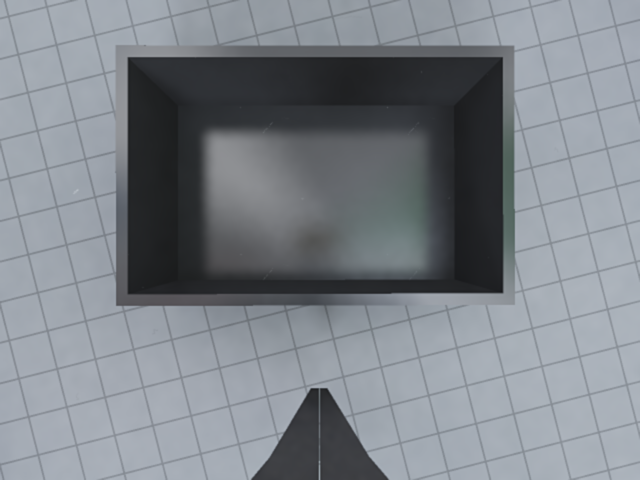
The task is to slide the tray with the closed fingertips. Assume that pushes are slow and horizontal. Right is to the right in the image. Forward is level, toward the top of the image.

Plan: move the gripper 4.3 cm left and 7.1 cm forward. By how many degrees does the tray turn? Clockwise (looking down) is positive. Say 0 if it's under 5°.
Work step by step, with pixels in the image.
The push goes from [319, 396] to [218, 230].
In the image, it goes mostly up.
The center of mass is at [316, 188].
The push's line passes left of the center of mass.
Pushing up, left of the center of mass, turns it clockwise.
Answer: 22
